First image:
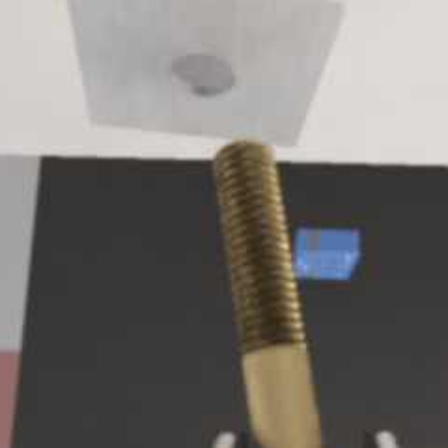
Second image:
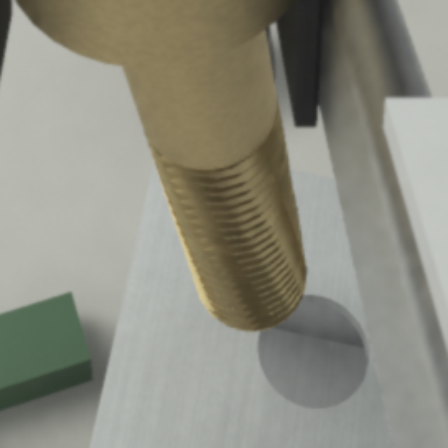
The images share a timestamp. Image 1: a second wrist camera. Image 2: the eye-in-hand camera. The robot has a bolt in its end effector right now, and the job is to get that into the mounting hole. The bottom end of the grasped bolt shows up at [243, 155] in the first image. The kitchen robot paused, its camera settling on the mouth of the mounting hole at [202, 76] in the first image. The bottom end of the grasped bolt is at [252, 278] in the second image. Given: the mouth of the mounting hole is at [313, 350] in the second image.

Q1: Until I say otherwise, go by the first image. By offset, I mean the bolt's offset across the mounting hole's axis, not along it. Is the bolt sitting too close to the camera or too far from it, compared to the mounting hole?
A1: Too far
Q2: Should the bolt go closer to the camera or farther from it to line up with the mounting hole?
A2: Closer
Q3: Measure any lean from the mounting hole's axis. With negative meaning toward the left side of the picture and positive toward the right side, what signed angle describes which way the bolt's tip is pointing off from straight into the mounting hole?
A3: -9°
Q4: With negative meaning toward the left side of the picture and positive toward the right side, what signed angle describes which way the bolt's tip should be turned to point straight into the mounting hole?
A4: +9°
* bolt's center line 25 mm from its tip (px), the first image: [257, 245]
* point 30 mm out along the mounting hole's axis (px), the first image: [198, 182]
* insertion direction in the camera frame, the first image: [0.00, -0.97, 0.23]
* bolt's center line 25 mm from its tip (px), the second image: [234, 206]
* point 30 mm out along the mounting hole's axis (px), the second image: [335, 279]
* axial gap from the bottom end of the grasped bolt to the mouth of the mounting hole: 20.4 mm
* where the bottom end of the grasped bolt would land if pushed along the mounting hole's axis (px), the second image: [243, 325]
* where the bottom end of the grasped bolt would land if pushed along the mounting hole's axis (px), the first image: [244, 85]
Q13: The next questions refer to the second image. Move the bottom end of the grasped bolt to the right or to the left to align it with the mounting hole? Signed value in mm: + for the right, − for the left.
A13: 11.1
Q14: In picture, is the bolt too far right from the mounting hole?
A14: No
